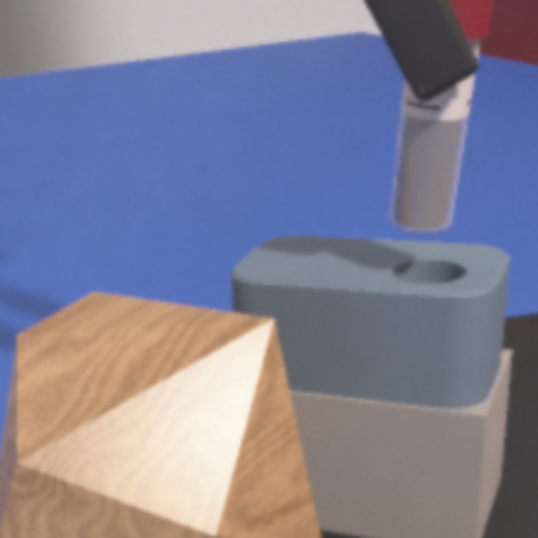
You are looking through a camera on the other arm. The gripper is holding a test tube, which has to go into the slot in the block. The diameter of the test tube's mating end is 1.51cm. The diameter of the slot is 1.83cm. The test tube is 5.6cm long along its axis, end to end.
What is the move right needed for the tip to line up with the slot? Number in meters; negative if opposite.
+0.0028
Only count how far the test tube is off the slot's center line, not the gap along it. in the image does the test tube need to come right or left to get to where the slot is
right
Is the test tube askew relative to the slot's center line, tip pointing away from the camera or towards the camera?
away
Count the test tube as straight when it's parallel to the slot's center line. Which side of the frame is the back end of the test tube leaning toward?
Right
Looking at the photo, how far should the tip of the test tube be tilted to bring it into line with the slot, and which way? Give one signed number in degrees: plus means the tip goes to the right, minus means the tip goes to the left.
5°
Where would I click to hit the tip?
(419, 223)
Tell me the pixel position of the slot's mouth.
(429, 271)
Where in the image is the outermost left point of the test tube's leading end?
(391, 221)
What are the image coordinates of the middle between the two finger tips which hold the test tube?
(450, 78)
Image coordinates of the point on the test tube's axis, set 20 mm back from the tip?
(430, 142)
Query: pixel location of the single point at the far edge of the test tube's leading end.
(420, 213)
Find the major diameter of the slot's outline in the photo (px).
74
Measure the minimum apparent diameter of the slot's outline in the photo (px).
24
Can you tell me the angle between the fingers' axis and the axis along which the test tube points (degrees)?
34
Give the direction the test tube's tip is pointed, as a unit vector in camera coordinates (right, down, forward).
[0.01, 0.80, 0.60]
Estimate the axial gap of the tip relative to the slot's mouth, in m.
0.0122
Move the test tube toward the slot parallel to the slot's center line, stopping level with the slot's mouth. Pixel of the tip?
(417, 271)
